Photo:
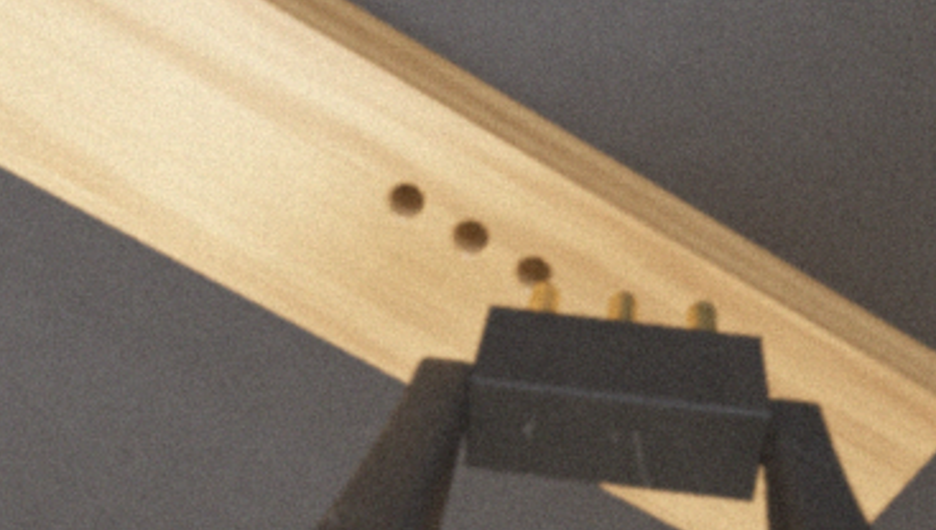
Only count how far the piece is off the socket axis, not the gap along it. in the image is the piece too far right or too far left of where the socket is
too far right
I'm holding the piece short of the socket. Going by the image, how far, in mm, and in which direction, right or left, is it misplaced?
17 mm, right
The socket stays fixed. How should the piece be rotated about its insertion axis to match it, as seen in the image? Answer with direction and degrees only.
clockwise 25.0 degrees
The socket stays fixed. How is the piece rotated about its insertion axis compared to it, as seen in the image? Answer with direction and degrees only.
counterclockwise 25.0 degrees
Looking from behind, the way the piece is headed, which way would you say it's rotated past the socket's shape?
Counterclockwise.
